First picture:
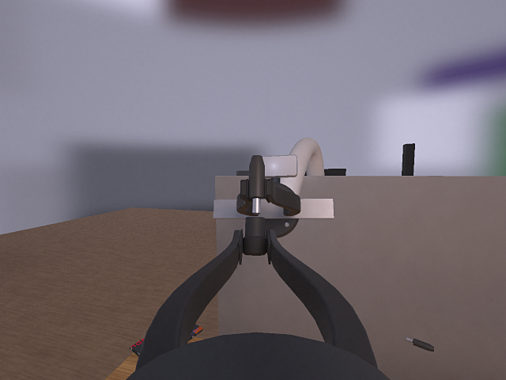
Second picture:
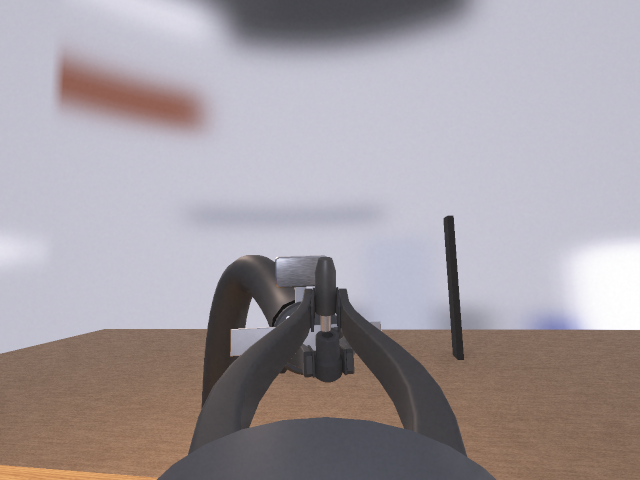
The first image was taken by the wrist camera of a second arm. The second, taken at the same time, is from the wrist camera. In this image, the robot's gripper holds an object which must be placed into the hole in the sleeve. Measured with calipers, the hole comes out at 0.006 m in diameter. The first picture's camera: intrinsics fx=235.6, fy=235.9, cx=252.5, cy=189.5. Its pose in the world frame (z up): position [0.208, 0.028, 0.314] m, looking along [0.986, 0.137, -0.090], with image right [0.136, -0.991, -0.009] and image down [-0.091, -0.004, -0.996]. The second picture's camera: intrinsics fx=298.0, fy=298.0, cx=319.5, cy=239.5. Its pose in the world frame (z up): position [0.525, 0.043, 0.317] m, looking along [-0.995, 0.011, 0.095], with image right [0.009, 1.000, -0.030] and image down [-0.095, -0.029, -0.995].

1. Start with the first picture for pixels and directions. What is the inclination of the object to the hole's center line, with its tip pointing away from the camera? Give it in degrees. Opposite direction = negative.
0
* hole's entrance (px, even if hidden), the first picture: (255, 217)
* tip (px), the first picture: (256, 214)
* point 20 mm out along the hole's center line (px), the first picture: (255, 188)
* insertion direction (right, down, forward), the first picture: [-0.01, 0.98, -0.20]
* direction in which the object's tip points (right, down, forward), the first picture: [-0.01, 0.98, -0.20]
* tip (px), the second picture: (325, 330)
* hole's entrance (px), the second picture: (327, 335)
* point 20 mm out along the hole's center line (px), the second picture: (327, 300)
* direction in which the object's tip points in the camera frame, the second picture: [0.01, 0.98, 0.20]
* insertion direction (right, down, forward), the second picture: [0.01, 0.98, 0.20]
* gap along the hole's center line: 2 mm
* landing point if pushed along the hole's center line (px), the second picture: (325, 334)
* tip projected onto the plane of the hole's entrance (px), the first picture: (256, 217)

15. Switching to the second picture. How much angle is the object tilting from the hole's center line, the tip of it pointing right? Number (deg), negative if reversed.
0
